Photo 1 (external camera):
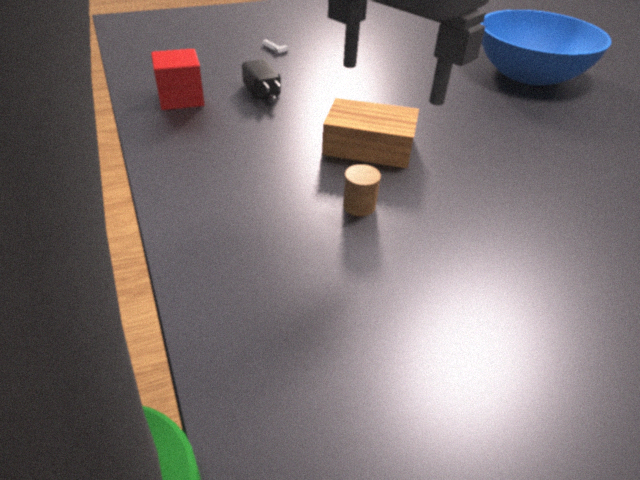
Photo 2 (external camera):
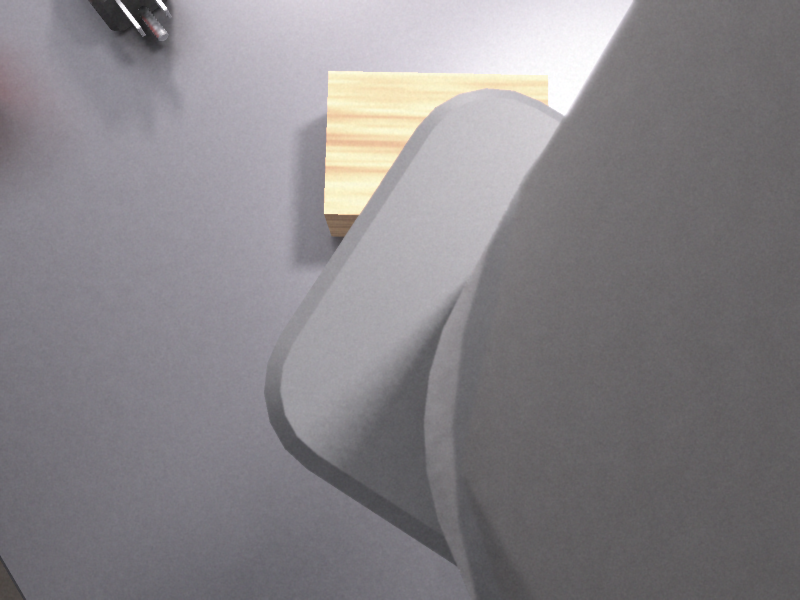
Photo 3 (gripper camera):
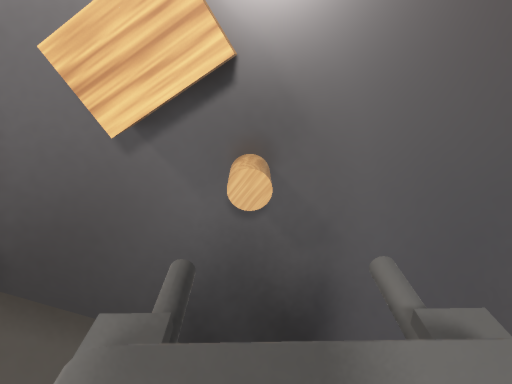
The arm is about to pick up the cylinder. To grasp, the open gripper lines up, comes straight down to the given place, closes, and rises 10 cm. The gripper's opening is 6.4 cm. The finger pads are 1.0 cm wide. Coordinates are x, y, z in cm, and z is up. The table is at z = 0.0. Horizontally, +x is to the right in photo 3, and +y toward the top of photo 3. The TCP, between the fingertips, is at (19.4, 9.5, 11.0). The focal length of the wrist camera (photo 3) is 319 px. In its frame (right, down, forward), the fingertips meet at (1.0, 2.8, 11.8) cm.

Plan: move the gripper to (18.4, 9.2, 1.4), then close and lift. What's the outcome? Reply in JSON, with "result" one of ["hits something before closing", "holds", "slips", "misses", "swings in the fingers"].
{"result": "holds"}
